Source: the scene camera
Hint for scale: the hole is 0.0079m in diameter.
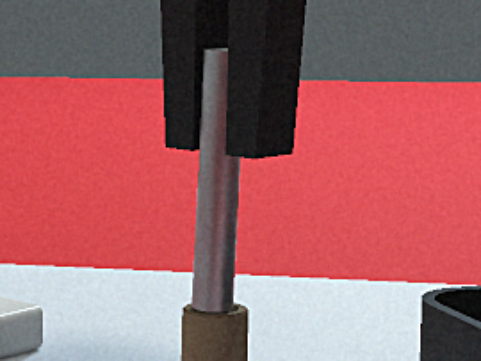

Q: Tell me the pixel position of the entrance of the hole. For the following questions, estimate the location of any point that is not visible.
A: (215, 307)
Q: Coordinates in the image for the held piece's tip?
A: (212, 306)
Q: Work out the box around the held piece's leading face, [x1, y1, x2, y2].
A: [191, 301, 232, 312]
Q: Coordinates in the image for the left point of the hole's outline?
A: (191, 307)
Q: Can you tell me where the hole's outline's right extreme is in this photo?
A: (239, 308)
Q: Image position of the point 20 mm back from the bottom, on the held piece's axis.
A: (218, 187)
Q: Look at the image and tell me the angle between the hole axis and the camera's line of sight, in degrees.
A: 77.0 degrees
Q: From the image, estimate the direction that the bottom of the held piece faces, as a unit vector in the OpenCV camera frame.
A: [-0.05, 1.00, 0.07]
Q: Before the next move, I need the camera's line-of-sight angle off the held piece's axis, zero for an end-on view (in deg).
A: 75.8 degrees
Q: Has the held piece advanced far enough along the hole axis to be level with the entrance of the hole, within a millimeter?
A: Yes
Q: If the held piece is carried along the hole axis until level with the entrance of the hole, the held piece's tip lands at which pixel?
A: (212, 308)
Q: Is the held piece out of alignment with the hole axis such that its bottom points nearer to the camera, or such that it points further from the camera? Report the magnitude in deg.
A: Further, 1.2 degrees
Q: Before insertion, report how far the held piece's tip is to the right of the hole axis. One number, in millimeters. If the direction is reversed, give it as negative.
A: -0.5
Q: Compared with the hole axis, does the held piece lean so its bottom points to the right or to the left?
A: Left
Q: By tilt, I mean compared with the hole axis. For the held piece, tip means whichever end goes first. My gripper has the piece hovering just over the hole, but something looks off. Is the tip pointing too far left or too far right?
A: Too far left.
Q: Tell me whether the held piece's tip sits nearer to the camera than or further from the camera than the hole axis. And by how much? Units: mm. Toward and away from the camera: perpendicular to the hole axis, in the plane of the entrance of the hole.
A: Nearer, 0.6 mm
